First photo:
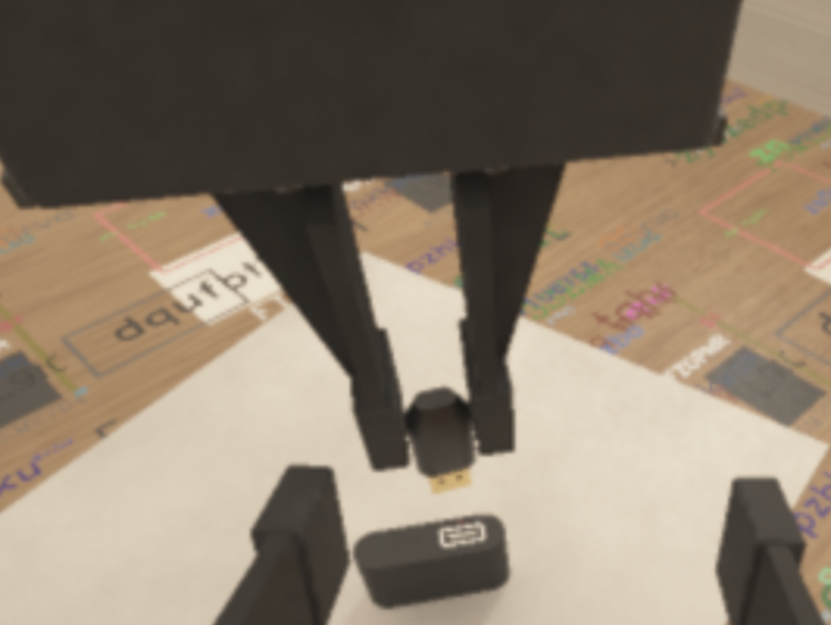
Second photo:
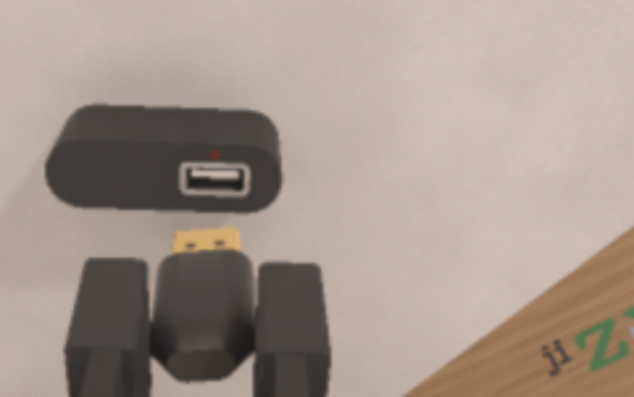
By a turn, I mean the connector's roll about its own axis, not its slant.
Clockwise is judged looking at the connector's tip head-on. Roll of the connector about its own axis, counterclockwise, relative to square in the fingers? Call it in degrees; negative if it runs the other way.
-7.2

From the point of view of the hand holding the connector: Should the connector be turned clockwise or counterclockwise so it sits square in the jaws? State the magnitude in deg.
Clockwise, 7.2°

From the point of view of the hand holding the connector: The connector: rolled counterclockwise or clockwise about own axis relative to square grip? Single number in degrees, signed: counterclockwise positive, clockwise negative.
7.2

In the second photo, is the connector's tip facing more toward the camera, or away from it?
Away
